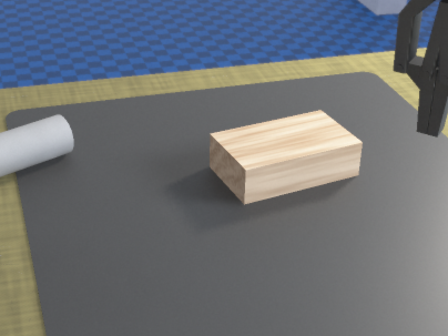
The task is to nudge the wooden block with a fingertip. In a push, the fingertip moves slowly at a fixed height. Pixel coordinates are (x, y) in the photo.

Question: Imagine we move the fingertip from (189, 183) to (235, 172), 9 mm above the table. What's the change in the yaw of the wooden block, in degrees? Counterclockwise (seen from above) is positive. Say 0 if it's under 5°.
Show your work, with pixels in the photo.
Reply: In the photo, it goes mostly right.
The center of mass is at (284, 154). Projected to the push's height, it's at (284, 160).
The push's line passes through the center of mass.
Pushing right, through the center of mass, slides it with almost no turn.
Answer: 0
